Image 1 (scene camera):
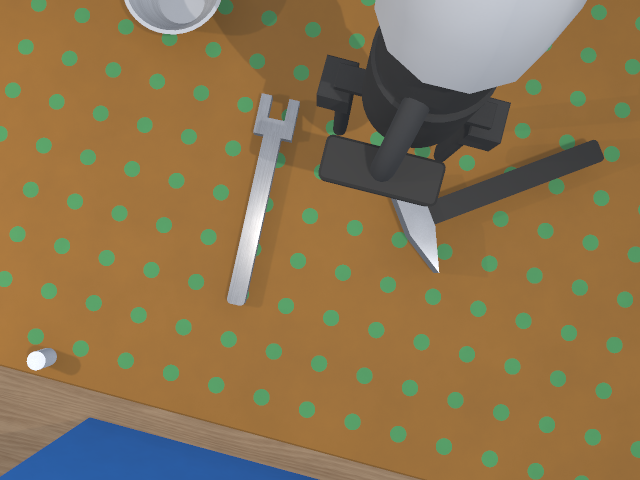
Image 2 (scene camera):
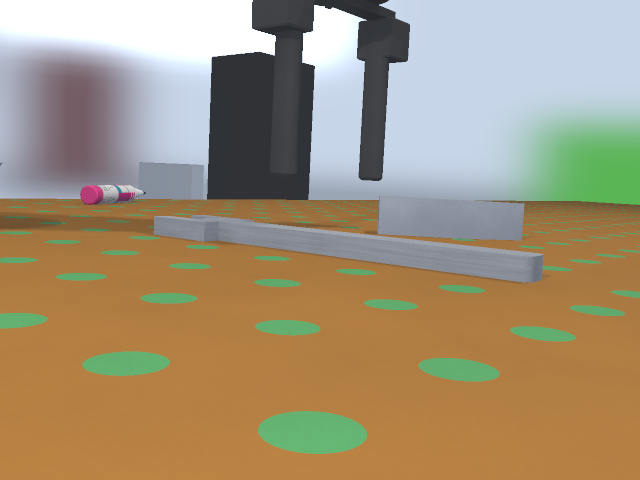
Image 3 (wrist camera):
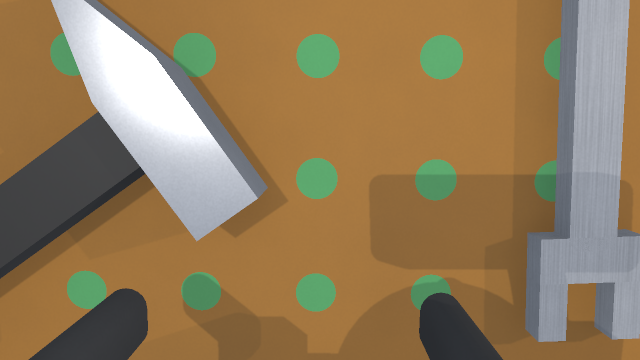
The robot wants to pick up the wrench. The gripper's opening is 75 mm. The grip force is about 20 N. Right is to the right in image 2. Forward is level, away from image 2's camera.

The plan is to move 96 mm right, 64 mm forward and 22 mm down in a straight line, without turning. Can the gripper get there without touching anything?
No
